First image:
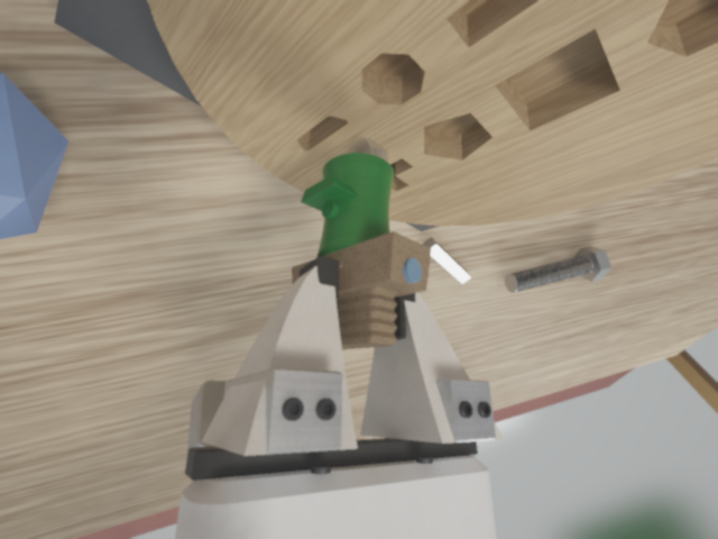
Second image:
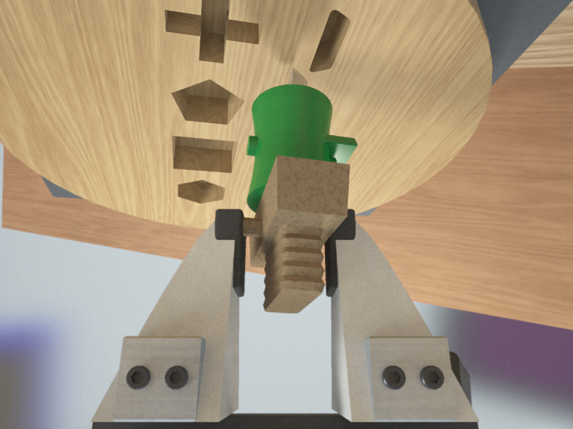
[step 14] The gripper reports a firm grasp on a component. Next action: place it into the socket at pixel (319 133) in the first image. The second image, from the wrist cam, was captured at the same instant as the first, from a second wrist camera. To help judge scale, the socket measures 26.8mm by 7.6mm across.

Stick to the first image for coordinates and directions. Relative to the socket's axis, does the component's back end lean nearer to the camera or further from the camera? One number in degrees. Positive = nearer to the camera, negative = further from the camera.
-1
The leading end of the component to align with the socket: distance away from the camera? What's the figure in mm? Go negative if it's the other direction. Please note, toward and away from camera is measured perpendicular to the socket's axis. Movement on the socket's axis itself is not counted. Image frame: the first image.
3.6
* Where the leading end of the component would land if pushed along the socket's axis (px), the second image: (291, 67)
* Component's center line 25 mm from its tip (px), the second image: (291, 141)
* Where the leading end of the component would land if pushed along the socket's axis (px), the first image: (359, 132)
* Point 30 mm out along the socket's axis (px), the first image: (311, 199)
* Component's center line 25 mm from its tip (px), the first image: (357, 201)
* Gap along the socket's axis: 5.6 mm
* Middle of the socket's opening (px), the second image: (330, 44)
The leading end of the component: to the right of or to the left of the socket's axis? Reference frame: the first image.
Right
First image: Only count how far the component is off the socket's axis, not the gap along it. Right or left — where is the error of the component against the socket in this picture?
Right
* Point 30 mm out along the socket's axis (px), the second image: (337, 119)
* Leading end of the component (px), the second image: (292, 80)
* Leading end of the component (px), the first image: (358, 144)
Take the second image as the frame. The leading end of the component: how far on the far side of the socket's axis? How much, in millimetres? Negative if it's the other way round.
8.8
